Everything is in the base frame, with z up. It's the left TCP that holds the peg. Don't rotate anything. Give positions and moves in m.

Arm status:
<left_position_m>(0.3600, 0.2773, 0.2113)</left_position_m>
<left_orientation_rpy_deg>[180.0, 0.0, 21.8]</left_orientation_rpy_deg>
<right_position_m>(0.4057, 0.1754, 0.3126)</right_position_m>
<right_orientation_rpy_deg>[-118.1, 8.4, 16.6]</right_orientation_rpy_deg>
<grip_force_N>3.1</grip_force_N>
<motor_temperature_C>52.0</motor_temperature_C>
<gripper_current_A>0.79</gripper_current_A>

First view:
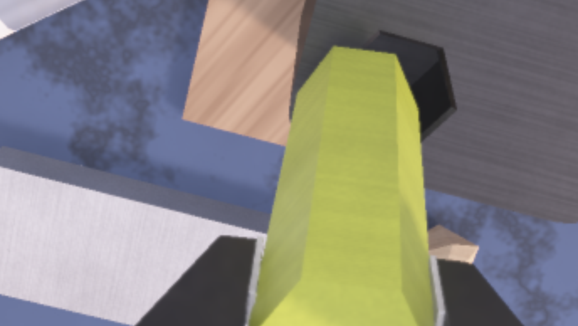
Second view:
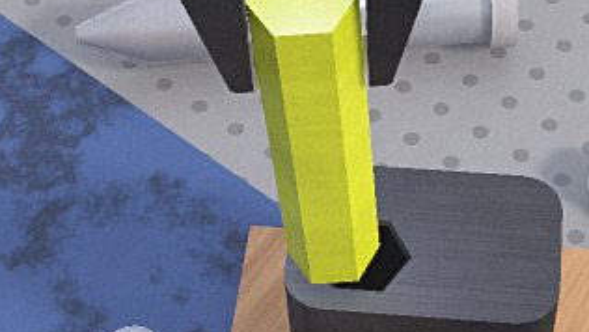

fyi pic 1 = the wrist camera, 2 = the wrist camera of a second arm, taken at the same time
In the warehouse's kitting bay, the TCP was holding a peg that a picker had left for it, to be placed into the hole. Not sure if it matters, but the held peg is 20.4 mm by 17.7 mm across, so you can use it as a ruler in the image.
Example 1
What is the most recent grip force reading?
3.1 N
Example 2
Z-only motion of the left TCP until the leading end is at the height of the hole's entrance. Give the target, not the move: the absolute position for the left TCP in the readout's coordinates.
(0.3600, 0.2773, 0.2076)
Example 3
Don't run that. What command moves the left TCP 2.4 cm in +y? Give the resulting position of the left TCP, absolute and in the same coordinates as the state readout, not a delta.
(0.3600, 0.3013, 0.2113)
